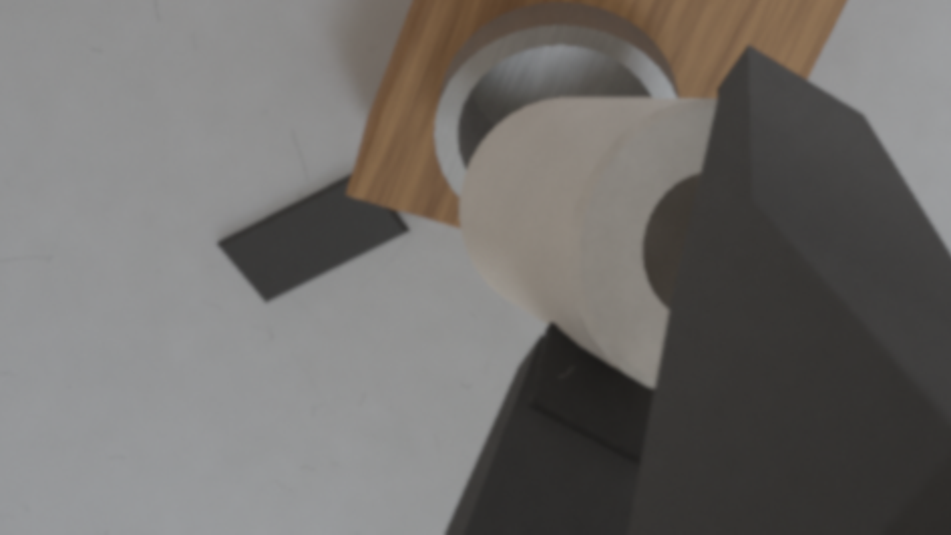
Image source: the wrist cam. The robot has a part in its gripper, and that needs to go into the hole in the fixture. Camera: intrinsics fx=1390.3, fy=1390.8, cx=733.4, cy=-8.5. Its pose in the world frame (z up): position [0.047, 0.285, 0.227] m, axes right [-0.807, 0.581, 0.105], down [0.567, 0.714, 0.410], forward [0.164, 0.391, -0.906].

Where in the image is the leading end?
x=567, y=205

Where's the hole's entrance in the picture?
x=560, y=136

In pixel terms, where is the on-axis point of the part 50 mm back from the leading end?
x=682, y=238

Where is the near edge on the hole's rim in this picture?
x=561, y=45

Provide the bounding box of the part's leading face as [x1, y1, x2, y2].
[459, 98, 668, 314]

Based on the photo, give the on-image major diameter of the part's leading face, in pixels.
219 px

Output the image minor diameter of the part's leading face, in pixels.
207 px

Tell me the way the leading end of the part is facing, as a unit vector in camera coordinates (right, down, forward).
[-0.37, 0.07, 0.93]

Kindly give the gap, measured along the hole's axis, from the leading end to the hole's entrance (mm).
18.3 mm

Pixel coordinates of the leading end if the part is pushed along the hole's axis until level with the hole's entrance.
x=567, y=142

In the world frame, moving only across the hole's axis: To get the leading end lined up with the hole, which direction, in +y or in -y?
-y

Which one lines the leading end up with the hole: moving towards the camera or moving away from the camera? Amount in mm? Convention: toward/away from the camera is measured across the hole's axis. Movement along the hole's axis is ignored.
towards, 1.1 mm

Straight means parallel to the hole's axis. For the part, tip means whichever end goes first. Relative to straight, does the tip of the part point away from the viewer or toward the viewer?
away

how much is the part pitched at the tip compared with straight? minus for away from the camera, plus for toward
-29°

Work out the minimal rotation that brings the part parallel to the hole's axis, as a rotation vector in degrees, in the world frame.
[-12, 30, 0]

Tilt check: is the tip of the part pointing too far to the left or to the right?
left

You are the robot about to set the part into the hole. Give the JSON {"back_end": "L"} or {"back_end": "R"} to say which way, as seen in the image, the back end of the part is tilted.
{"back_end": "R"}

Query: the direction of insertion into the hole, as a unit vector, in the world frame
[0.00, 0.00, -1.00]
